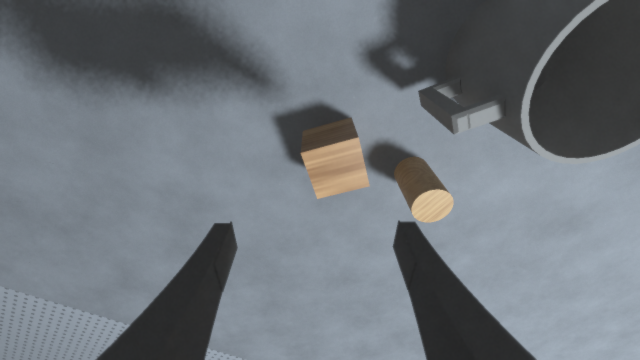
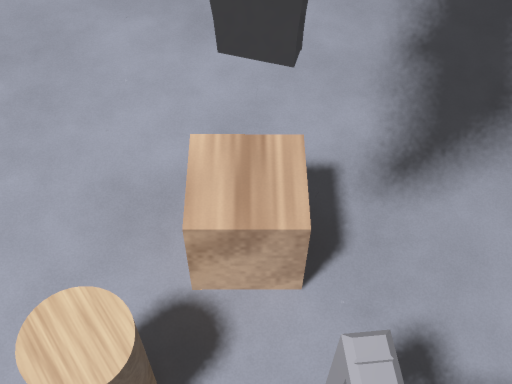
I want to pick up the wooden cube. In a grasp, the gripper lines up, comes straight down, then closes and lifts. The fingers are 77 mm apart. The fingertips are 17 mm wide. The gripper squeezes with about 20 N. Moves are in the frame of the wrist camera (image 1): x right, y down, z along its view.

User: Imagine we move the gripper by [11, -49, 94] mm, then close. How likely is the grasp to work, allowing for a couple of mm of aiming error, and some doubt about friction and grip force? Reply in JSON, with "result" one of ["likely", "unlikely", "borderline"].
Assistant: {"result": "likely"}
